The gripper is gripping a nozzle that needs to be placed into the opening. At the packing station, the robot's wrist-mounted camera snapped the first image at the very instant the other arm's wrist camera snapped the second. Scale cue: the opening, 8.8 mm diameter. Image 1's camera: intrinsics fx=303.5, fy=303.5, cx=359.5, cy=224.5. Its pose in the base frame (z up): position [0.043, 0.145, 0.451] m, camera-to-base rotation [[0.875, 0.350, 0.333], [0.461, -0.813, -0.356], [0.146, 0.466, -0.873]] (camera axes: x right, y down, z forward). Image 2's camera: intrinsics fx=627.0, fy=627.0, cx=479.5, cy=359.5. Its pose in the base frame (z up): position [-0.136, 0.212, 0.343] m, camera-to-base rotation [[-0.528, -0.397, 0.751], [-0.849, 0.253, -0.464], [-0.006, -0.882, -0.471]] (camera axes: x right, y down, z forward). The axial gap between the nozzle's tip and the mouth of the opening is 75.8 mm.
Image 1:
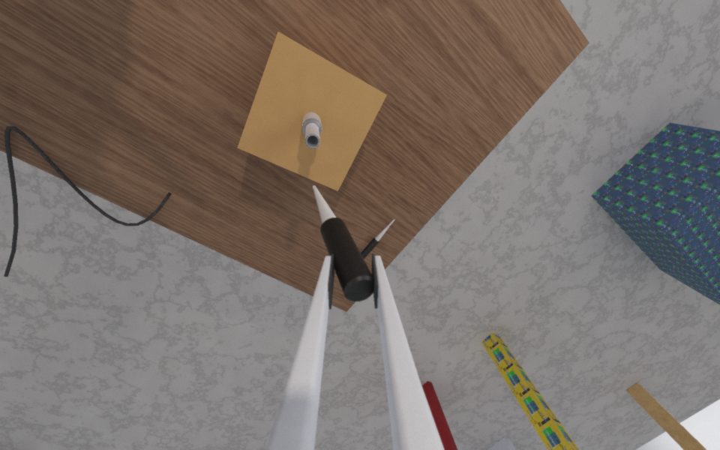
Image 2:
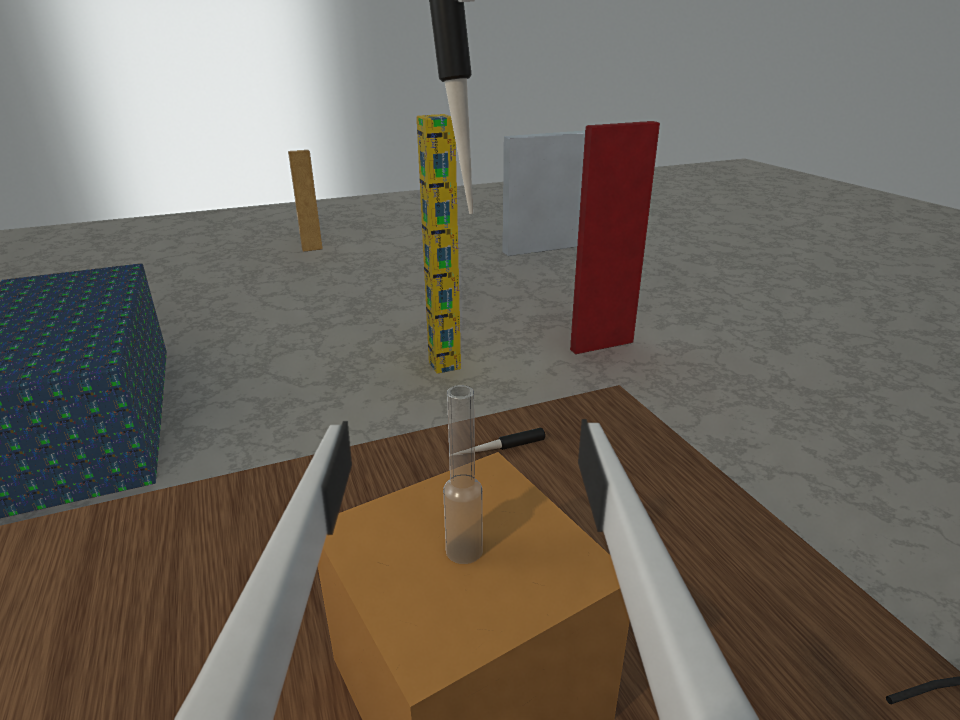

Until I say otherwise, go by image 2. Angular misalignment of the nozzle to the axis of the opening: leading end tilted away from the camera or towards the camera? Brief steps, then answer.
If it were straight, the nozzle would be seen about 75° from end-on
It's seen about 83° from end-on
Its rear end leans 83 - 75 = 8° away from the camera, so its leading end points towards the camera
Answer: Towards
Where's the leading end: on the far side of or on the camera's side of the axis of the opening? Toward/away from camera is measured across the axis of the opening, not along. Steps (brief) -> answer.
Image 2: leading end at [471, 213], opening at [460, 391]
Image 1: leading end at [314, 186], opening at [312, 141]
Let g be the gap along the axis, d the offset away from image 2's camera, and s the offset to the right in image 2
s ≈ 5.8 mm
In image 2 it looks 69.1 mm out along the axis: 0.86 g + 0.51 d - 0.01 s = 69.1
In image 1 it looks 26.0 mm out along the axis: 0.22 g + 0.81 d + 0.54 s = 26.0
Solving: g = 75.9 mm, d = 7.6 mm
Answer: Far side
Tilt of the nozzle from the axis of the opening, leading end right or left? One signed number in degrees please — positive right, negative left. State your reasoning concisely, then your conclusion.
Leading end at [471, 213]
50 mm back along its center line: [454, 73]
If it were straight, that would be at [469, 72]
The difference has a component of 14.5 px left
At about 2.8 px/mm, that's 14.5 / 2.8 = 5.2 mm
Its rear end leans asin(5.2 / 50) = 6° that way, so its leading end points right
Answer: 6
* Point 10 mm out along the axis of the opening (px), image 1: [312, 144]
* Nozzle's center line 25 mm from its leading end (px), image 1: [322, 205]
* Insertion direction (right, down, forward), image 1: [-0.15, -0.47, 0.87]
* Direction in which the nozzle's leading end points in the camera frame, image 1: [-0.30, -0.50, 0.81]
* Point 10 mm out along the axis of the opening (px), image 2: [459, 371]
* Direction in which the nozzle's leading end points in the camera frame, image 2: [0.11, 0.93, 0.35]
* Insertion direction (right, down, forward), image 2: [0.01, 0.88, 0.47]
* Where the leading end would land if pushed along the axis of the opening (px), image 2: [473, 381]
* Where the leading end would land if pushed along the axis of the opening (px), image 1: [312, 153]
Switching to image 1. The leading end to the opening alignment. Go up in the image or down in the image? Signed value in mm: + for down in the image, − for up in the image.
-9.9
